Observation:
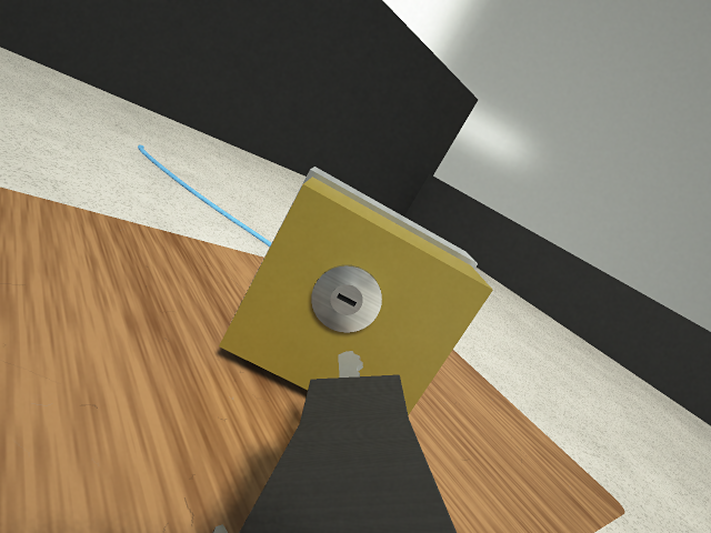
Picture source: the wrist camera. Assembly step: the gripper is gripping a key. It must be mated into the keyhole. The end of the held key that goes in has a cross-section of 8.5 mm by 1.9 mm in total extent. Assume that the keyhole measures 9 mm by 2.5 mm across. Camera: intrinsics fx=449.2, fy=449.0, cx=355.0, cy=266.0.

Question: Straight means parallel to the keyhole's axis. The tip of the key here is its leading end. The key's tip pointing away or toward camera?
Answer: away
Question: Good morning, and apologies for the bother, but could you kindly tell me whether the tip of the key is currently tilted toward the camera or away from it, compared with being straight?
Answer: Away
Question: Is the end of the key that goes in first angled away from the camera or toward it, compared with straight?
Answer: away
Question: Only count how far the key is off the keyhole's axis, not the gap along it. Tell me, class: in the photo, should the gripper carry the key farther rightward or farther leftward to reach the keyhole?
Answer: It should carry it farther leftward.
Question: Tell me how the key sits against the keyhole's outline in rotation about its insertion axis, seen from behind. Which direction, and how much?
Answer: Counterclockwise, 33 degrees
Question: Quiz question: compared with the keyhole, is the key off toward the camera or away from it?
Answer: Away from it
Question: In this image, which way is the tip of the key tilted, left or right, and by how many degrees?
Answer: Left, 3 degrees
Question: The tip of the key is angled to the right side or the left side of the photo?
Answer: It is angled to the left side.
